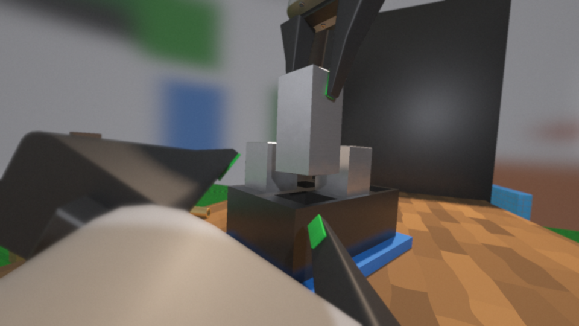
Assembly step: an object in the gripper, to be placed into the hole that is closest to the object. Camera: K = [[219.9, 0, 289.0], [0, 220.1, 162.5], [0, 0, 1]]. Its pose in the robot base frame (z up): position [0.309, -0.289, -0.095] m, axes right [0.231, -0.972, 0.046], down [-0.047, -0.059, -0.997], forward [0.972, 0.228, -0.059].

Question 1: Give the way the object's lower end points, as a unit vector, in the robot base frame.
[-0.01, -0.01, -1.00]

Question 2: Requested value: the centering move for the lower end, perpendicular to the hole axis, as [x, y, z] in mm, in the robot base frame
[0.2, 0.1, 0.0]

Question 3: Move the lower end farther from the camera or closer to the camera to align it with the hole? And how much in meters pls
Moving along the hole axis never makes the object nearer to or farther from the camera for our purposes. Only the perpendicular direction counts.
Can't tell exactly from this view: somewhere between 0.0100 m closer and 0.0080 m farther. A closer look or another angle would help.

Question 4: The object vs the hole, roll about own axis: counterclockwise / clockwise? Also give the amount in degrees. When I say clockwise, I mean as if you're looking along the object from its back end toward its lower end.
2° counterclockwise

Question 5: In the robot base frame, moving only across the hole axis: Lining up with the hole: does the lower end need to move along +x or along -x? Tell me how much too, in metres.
Unclear from this view: probably between 0.0070 m -x and 0.0080 m +x. I'd look again from closer, or from another side.

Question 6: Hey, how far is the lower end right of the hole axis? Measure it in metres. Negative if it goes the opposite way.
0.0001

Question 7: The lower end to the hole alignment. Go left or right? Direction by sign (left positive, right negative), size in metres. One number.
0.0001
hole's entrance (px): (305, 196)
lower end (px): (307, 172)
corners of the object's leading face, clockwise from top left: (276, 171), (306, 170), (338, 174), (308, 176)
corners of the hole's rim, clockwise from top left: (273, 194), (305, 190), (338, 198), (305, 204)
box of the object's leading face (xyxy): [276, 170, 338, 176]
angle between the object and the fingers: 11°
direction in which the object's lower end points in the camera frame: [-0.04, 1.00, 0.05]
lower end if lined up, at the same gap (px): (307, 172)
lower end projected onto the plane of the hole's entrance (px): (305, 196)
